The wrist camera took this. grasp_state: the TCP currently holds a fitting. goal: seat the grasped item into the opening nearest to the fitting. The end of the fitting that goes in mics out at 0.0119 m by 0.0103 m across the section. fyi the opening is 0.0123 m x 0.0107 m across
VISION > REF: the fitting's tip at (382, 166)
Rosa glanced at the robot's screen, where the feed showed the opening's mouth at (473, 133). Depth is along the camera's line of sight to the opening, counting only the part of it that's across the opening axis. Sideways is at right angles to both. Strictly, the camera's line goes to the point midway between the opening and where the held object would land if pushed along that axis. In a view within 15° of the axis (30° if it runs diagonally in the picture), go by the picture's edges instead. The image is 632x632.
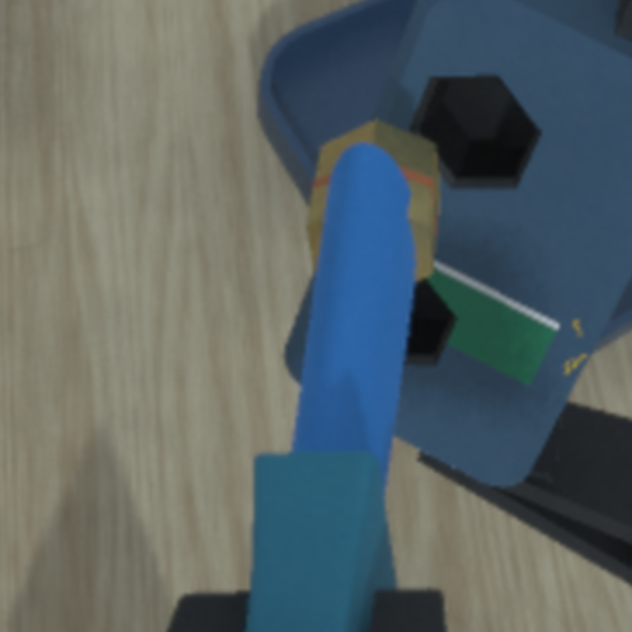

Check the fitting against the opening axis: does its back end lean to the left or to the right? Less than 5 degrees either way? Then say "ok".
Right
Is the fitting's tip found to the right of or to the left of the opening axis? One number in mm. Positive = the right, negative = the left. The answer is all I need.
-5
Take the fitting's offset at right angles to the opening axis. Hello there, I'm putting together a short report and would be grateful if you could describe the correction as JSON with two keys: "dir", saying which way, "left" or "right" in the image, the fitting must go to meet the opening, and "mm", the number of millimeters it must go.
{"dir": "right", "mm": 5}
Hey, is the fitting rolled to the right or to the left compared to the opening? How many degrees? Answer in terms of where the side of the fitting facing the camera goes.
Left, 21 degrees
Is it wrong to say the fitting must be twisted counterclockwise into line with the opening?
Yes
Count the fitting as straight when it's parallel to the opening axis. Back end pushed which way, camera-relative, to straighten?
Toward the camera.
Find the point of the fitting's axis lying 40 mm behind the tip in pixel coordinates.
(327, 555)
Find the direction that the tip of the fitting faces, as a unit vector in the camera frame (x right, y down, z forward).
[-0.02, -0.62, 0.79]
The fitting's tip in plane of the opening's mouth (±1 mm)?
No
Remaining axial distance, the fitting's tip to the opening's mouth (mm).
9 mm
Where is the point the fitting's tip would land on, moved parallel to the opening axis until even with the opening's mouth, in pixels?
(417, 125)
